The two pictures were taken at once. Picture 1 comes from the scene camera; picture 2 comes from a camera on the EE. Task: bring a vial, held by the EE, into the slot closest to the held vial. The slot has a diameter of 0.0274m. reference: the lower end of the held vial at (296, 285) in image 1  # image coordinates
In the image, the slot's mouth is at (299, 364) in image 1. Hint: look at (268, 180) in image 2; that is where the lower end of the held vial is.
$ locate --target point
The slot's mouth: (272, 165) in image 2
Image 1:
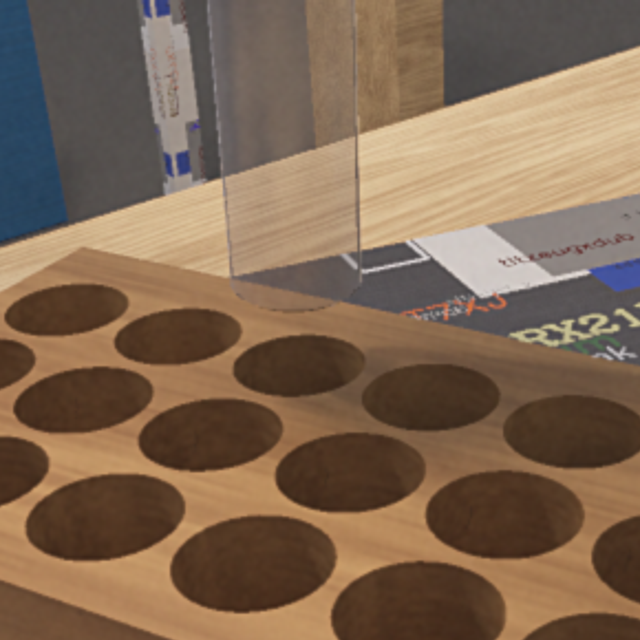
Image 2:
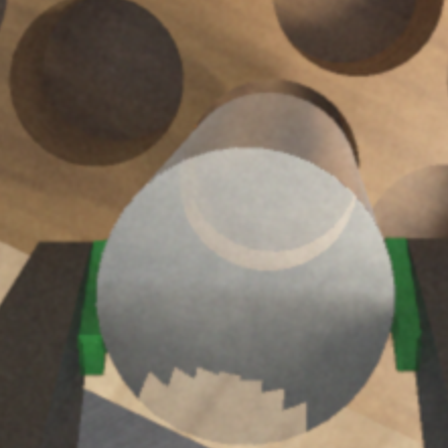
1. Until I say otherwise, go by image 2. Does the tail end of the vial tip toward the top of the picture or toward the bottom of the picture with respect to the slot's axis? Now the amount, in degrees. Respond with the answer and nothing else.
up, 1.2 degrees
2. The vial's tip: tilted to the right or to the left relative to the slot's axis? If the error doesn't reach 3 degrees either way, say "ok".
ok
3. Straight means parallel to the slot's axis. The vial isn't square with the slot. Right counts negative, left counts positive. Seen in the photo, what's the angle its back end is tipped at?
2.1°
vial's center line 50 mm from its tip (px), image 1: (283, 26)
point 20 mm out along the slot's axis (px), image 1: (290, 274)
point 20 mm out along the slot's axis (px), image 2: (275, 183)
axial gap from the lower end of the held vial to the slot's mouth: 18 mm
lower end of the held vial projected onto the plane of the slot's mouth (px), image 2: (266, 164)
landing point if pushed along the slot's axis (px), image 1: (303, 364)
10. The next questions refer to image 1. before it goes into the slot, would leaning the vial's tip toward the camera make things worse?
no
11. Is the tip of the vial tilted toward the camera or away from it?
away
